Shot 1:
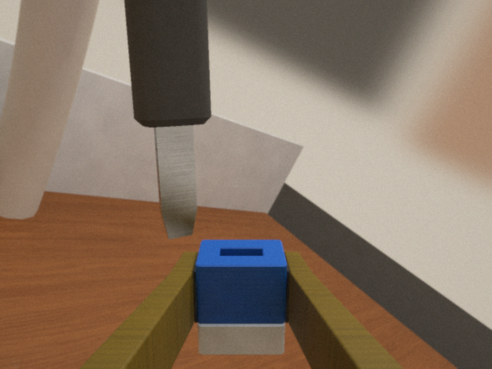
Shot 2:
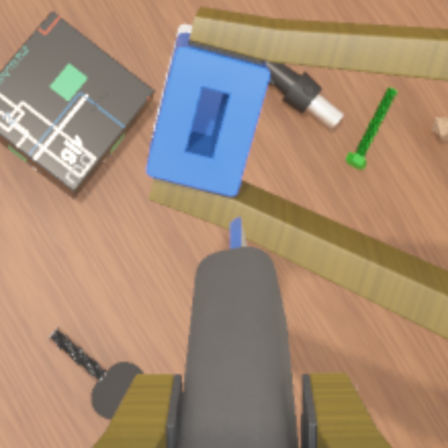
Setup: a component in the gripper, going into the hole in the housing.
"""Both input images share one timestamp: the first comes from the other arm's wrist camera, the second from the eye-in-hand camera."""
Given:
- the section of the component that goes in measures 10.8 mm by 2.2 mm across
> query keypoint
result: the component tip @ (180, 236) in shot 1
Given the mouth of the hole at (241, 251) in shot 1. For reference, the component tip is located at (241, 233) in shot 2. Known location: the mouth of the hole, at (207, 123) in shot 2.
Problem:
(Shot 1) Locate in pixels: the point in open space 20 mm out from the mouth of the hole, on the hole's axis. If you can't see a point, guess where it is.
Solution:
(241, 194)
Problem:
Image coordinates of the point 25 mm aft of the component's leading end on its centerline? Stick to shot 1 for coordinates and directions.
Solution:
(175, 154)
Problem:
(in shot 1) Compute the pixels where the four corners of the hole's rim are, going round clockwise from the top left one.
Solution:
(220, 247), (262, 247), (263, 255), (219, 255)
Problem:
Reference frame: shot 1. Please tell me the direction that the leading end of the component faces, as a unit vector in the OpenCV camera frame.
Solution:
[0.02, 0.97, 0.24]
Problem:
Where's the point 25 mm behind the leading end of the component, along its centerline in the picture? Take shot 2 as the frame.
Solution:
(241, 279)
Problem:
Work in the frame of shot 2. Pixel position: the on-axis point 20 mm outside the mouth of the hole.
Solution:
(208, 148)
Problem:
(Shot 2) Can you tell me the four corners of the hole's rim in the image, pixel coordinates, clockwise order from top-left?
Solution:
(202, 87), (229, 94), (212, 159), (185, 152)
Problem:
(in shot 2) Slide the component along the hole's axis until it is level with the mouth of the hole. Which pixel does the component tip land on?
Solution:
(239, 217)
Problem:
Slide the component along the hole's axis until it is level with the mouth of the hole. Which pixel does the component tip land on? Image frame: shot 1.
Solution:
(181, 268)
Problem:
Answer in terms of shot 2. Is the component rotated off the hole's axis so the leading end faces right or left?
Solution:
Right
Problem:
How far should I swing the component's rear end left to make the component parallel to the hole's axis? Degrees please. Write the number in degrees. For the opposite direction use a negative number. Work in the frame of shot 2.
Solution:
-2.2
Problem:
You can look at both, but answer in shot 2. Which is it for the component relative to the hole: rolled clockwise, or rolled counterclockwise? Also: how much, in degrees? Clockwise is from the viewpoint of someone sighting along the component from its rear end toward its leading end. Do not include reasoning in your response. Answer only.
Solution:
27.0 deg counterclockwise
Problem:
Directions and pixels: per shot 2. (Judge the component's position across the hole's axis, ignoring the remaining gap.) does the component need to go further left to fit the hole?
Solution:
yes
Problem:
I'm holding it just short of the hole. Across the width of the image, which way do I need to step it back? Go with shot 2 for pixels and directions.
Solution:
To the left.
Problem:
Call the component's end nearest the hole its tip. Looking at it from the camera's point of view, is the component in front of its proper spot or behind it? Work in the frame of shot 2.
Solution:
behind
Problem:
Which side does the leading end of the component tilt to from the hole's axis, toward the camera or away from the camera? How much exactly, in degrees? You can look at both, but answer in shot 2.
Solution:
0.5 deg toward
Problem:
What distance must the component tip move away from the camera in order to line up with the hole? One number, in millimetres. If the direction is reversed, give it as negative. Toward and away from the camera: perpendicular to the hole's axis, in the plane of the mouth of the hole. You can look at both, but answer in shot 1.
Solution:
11
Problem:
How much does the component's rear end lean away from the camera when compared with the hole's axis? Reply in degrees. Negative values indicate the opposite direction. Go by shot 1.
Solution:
2.0
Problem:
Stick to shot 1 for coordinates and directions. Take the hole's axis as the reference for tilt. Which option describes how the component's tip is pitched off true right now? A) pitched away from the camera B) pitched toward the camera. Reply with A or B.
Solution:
B
